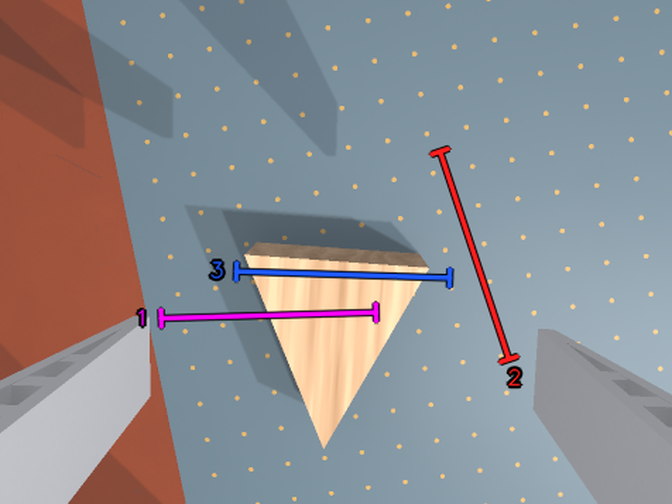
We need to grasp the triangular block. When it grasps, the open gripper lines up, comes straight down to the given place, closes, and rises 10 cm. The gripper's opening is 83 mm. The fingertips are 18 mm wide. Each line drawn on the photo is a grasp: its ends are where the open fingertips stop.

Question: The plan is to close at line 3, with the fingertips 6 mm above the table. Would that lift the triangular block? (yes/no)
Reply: yes
